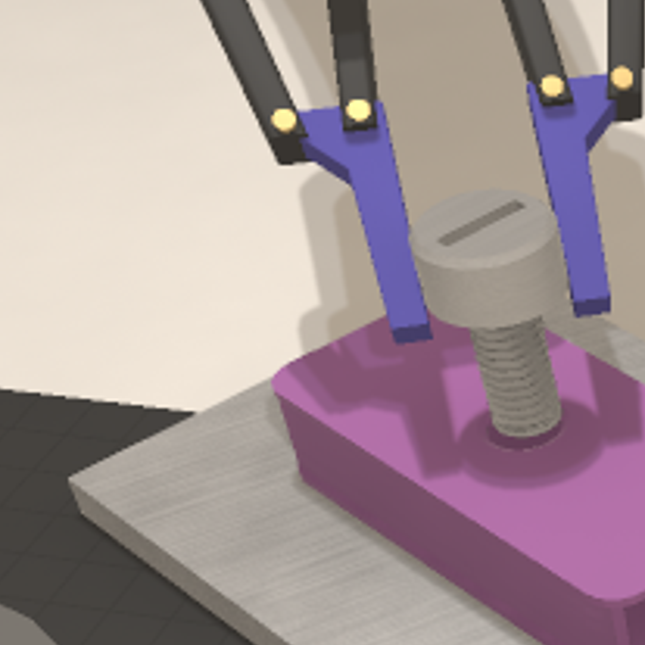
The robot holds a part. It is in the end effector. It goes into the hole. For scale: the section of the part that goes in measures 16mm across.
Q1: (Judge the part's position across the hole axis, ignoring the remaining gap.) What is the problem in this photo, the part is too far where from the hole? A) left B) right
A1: B
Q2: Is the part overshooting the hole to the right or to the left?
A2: right
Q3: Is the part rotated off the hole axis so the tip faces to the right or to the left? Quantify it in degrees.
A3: right, 1°
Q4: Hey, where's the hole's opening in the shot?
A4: [523, 423]
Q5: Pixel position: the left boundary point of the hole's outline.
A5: [485, 429]
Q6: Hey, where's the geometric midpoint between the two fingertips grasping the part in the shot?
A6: [503, 320]
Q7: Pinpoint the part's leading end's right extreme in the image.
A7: [559, 412]
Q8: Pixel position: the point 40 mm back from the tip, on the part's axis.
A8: [491, 263]
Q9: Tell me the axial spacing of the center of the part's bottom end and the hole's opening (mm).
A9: 1 mm
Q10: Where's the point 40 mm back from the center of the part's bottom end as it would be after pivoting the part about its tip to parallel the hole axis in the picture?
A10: [494, 261]
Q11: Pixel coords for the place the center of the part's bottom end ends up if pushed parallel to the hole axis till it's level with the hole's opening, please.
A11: [528, 422]
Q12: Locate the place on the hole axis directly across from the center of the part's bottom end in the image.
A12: [522, 418]
